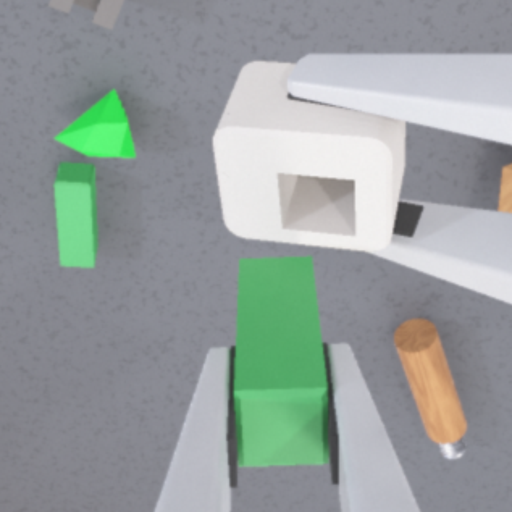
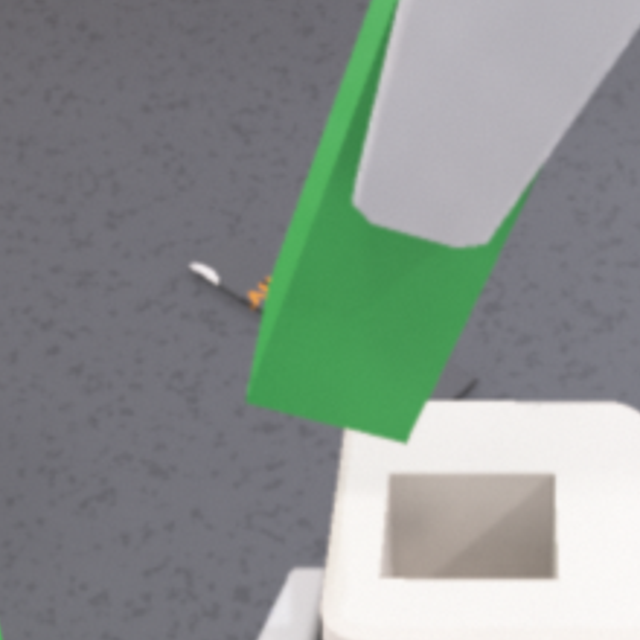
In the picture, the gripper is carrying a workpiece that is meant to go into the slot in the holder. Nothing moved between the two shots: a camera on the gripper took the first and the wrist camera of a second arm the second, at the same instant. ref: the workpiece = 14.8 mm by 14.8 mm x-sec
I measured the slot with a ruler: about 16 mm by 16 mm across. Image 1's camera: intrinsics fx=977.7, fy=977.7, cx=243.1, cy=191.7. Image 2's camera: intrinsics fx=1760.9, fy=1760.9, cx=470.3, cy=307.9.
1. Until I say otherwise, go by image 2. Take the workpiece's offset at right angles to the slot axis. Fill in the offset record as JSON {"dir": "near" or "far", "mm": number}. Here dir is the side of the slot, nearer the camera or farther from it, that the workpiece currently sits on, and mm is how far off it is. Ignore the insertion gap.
{"dir": "far", "mm": 7.5}

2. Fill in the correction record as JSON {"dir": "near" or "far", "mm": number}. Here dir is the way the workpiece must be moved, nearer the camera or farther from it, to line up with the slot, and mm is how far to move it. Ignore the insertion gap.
{"dir": "near", "mm": 7.5}

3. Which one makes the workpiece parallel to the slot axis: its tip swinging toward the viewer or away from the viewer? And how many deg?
16° toward

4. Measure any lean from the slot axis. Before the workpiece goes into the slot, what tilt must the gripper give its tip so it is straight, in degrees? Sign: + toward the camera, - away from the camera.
+16°

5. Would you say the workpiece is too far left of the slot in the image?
Yes

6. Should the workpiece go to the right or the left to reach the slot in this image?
The right

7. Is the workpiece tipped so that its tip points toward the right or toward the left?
Its tip points toward the left.

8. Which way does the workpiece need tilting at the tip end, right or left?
Right

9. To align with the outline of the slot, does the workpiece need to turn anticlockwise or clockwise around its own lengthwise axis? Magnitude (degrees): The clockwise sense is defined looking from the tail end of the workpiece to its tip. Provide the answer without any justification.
0°

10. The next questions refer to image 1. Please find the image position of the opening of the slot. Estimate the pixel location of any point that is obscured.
(317, 205)

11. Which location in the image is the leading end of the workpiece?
(276, 287)

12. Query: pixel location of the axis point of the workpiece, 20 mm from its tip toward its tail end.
(278, 337)

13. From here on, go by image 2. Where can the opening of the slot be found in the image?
(470, 523)

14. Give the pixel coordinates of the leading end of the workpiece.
(332, 369)

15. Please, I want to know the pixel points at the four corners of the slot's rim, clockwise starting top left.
(388, 472), (554, 472), (559, 580), (378, 579)

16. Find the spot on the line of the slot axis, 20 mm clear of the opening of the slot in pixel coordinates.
(468, 339)

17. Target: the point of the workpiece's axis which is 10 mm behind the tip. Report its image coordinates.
(363, 297)

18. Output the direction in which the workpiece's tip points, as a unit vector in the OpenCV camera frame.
[-0.32, 0.66, 0.68]

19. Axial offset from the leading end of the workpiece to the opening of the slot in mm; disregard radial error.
12.5 mm

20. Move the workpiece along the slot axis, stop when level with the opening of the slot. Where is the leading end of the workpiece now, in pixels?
(339, 479)

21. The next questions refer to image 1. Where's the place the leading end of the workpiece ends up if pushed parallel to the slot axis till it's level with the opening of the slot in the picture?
(289, 245)

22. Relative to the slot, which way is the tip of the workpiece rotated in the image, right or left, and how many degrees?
Left, 9 degrees

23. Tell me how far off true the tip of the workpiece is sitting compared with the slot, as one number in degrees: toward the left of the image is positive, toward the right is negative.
9°

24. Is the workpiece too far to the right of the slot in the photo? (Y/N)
N

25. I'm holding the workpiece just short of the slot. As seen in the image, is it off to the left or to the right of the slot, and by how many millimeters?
To the left, 3.4 mm
